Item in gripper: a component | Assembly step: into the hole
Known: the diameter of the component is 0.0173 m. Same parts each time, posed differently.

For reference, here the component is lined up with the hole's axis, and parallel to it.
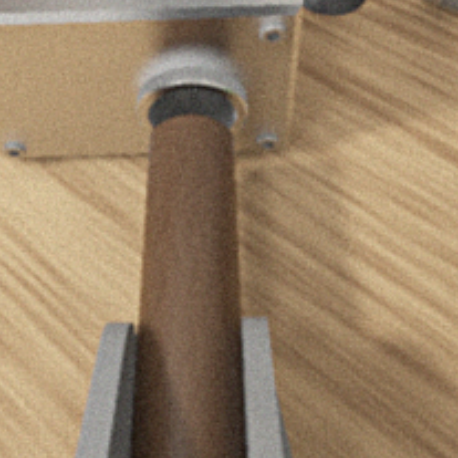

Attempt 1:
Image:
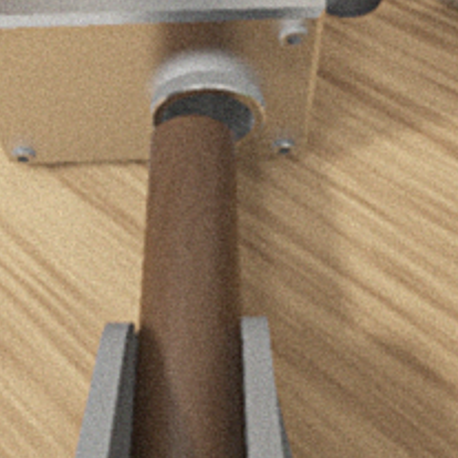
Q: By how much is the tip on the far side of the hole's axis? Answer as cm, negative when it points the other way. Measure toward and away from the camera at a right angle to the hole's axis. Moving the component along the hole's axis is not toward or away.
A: 0.29
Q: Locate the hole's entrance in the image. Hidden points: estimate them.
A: (207, 121)

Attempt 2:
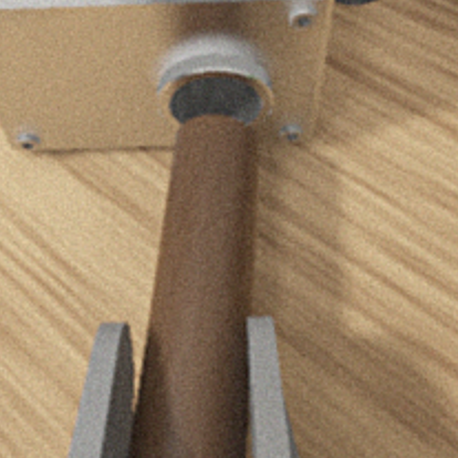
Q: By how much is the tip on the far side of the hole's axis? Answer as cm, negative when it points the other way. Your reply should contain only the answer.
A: 0.60
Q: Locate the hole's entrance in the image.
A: (215, 106)
